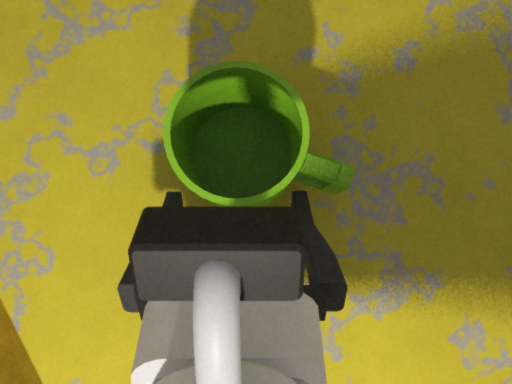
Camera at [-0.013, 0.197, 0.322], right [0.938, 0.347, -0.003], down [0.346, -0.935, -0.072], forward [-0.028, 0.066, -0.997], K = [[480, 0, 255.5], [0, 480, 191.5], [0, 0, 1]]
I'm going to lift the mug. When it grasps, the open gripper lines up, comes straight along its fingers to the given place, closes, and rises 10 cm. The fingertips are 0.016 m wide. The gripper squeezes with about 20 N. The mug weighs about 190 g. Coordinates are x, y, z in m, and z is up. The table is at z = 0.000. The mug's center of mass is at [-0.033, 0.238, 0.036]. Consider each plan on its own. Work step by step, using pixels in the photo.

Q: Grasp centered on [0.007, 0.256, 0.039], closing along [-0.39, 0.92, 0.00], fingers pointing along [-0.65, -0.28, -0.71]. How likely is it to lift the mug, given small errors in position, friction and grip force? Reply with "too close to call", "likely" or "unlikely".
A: Open fingertips: [320, 92] and [326, 199]
Their height above the table: 0.039 m
Way in: clear.
The fingers overlap it by 0.023 m from their tips.
Width at the pads: 0.012 m
Once gripped, the pads press on it head-on.
Weight: about 190 g
Center of mass: [249, 151]
The pads can hold that.
Answer: likely

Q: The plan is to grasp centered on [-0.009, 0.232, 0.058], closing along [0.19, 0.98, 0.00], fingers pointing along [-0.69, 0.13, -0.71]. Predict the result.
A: Open fingertips: [255, 219] and [315, 120]
Their height above the table: 0.058 m
Way in: clear.
The fingers overlap it by 0.029 m from their tips.
Width at the pads: 0.025 m
Once gripped, the pads press on it head-on.
Weight: about 190 g
Center of mass: [249, 151]
The pads can hold that.
Answer: It's held firmly, and lifts cleanly.

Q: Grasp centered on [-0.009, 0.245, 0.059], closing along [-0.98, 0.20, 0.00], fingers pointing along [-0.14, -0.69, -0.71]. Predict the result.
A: Open fingertips: [244, 117] and [343, 177]
Their height above the table: 0.059 m
Way in: a finger hits the mug at [266, 68].
Answer: A finger hits the mug on the way in.

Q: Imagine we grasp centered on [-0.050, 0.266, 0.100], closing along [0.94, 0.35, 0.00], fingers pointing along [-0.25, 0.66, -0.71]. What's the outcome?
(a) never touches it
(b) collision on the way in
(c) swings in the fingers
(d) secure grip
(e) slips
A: Open fingertips: [166, 62] and [301, 61]
Their height above the table: 0.100 m
Way in: clear.
Between the pads: nothing. They close 0.013 m short of it.
Answer: a
